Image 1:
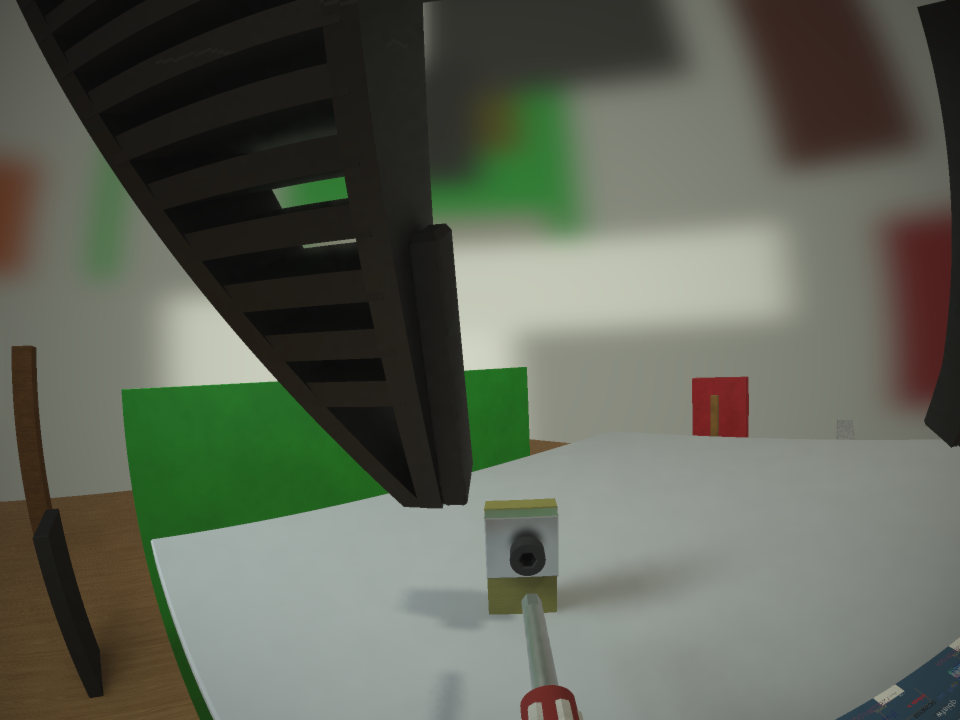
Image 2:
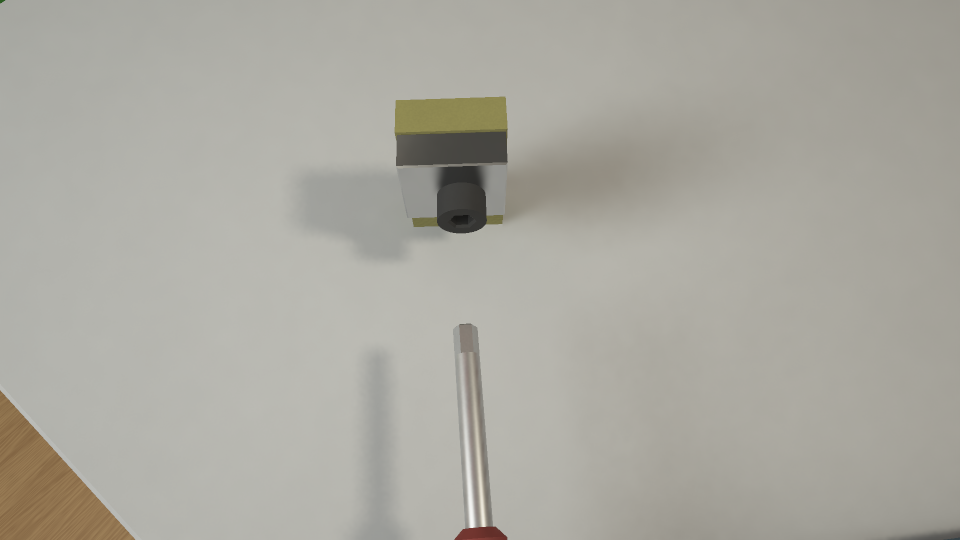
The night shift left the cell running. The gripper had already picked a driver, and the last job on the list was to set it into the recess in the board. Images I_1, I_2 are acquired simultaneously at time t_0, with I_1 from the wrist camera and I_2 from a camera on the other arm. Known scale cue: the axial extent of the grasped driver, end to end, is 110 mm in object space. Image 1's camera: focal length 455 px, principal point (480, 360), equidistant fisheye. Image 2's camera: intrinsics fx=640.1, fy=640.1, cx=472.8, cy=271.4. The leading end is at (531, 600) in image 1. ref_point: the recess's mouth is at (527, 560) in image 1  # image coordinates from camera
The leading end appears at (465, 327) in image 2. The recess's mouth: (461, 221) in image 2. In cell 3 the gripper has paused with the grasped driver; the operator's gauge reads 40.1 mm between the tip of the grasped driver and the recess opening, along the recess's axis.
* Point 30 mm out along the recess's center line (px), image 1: (529, 588)
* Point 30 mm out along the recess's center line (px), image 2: (464, 299)
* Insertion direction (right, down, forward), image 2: [-0.03, -0.91, 0.42]
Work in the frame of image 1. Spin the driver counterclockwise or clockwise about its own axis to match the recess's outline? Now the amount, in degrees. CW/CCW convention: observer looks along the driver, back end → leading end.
2° counterclockwise
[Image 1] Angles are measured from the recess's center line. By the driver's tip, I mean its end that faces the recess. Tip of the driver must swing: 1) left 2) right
2
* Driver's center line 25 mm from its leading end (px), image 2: (470, 401)
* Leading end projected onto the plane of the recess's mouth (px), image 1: (528, 560)
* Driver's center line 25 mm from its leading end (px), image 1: (536, 632)
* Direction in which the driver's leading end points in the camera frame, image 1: [0.02, 0.00, 1.00]
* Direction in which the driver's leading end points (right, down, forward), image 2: [-0.07, -0.90, 0.42]
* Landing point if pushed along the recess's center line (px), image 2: (462, 221)
